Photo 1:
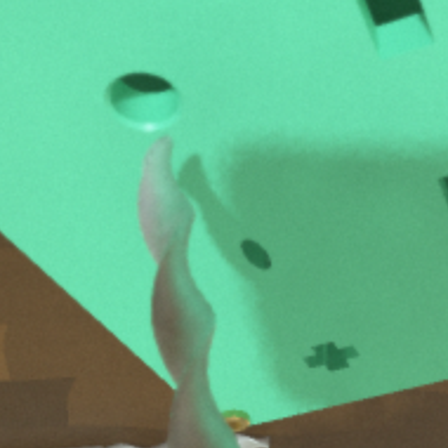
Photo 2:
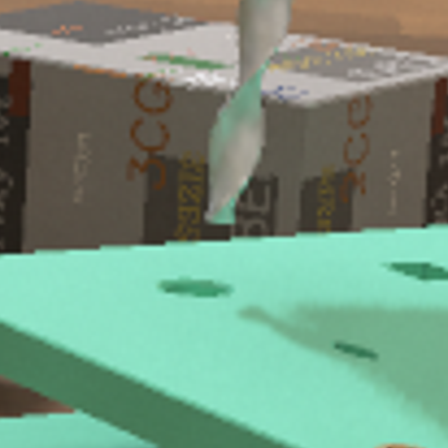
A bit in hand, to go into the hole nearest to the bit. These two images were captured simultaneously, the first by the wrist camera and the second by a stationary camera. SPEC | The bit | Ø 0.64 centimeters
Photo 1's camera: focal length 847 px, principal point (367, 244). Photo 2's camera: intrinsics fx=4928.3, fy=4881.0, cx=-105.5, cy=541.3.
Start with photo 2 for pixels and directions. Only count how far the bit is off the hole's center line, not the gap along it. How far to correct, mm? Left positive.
2.2 mm
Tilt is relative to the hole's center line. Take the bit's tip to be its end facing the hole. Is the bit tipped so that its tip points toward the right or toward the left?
Its tip points toward the left.
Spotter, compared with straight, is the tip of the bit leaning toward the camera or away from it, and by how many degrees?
Toward the camera, 8°
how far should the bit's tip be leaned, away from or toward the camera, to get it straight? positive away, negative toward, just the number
+8°
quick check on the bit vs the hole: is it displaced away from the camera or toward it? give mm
toward the camera, 0.6 mm
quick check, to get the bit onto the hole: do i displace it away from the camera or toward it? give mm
away from the camera, 0.6 mm
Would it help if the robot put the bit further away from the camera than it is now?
Yes
